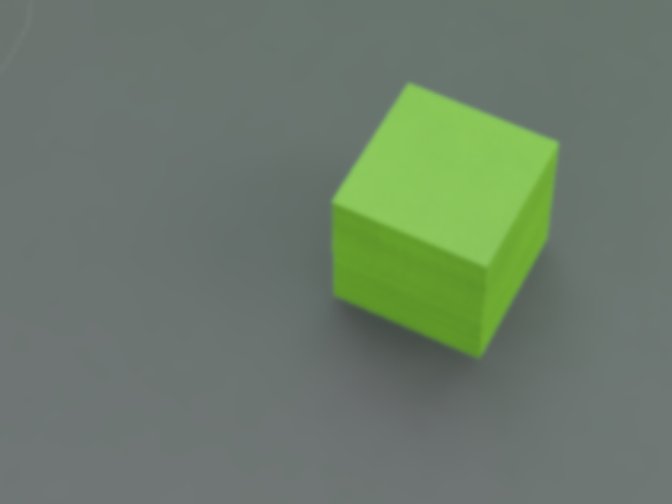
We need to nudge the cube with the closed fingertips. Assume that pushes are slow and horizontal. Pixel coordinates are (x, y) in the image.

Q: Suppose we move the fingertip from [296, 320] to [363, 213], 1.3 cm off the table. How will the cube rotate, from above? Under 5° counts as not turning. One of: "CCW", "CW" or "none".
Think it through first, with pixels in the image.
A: In the image, it goes mostly up.
The center of mass is at [443, 220]. Projected to the push's height, it's at [443, 230].
The push's line passes left of the center of mass.
Pushing up, left of the center of mass, turns it clockwise.
Answer: CW
